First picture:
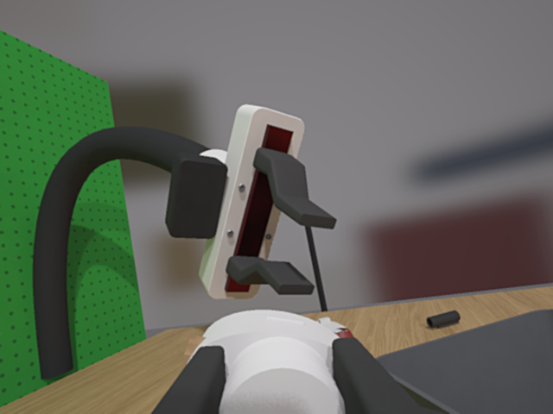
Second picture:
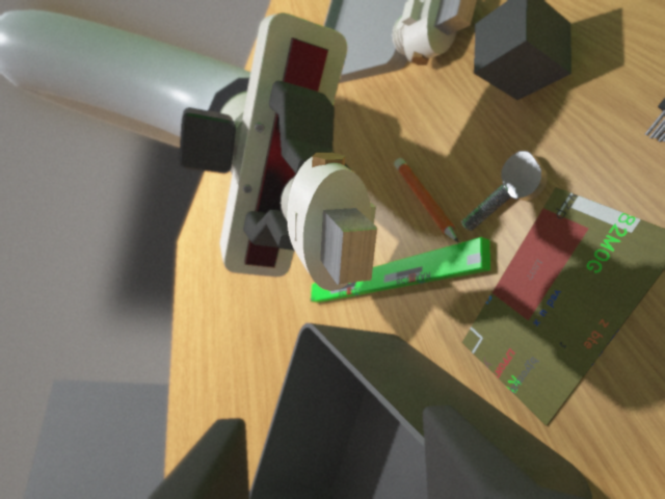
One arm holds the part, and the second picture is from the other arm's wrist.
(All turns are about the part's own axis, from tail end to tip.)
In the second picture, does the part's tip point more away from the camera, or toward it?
Toward
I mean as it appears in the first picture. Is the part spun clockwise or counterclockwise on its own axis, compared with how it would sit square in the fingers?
Clockwise
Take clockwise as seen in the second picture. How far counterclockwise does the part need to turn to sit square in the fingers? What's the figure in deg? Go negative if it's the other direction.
-12
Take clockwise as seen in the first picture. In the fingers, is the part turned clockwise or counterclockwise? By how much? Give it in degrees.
Clockwise, 12 deg
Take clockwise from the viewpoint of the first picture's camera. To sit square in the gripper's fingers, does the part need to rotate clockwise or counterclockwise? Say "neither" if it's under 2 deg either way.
Counterclockwise
